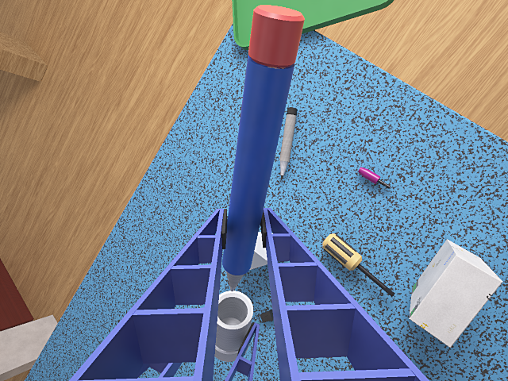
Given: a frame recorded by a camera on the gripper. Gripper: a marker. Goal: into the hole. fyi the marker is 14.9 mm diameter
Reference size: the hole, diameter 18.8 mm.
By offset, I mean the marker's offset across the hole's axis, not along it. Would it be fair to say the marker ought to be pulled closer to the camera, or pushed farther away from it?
pushed
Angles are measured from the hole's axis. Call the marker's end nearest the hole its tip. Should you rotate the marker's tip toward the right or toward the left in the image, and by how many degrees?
Toward the right, 2°
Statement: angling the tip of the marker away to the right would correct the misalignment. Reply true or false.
true
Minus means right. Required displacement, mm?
-1.4 mm
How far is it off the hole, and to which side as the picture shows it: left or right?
1.4 mm to the left
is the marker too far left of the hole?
yes
